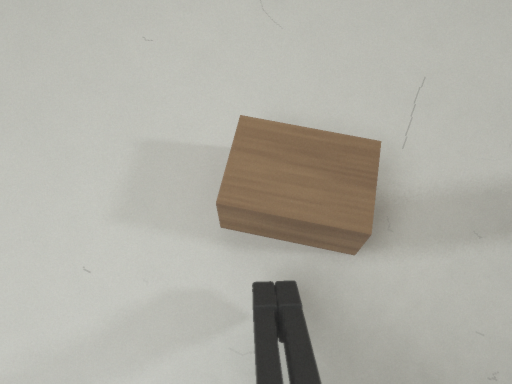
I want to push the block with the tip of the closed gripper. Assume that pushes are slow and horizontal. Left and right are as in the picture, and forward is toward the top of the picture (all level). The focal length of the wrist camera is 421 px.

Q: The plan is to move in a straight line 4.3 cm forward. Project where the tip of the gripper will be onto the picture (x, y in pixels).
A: (272, 196)

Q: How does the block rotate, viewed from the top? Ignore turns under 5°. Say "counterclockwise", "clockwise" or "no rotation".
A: clockwise

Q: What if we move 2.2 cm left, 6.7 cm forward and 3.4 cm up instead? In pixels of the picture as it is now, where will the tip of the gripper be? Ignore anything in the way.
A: (218, 102)

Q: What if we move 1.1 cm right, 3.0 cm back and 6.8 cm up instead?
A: (345, 383)

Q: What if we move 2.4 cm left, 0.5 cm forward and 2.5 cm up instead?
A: (205, 270)
